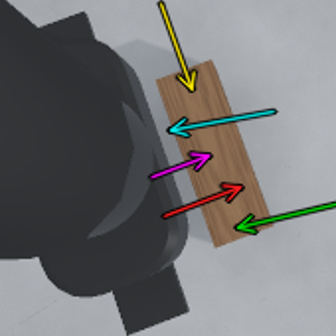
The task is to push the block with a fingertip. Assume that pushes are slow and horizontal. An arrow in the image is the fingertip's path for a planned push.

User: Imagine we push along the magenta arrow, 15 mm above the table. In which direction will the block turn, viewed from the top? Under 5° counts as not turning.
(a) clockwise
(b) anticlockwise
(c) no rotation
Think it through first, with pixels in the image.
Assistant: The push goes from [151, 177] to [208, 155].
In the image, it goes mostly right.
The center of mass is at [215, 153].
The push's line passes through the center of mass.
Pushing right, through the center of mass, slides it with almost no turn.
Answer: c
